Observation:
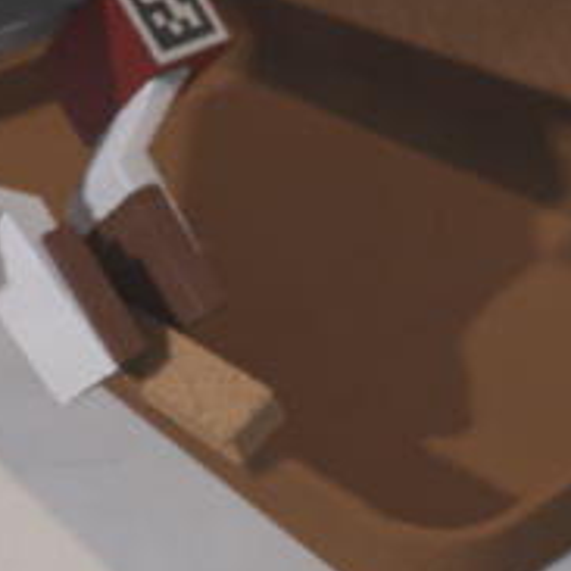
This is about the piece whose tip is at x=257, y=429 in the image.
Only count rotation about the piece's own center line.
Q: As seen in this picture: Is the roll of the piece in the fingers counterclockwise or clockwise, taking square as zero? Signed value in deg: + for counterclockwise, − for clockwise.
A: 25
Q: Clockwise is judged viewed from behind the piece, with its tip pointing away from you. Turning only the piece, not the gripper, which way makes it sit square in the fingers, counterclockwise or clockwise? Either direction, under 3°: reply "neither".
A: Counterclockwise
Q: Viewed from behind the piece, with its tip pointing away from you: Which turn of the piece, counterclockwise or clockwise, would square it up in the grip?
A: Counterclockwise
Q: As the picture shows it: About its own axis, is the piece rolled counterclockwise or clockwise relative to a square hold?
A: Counterclockwise
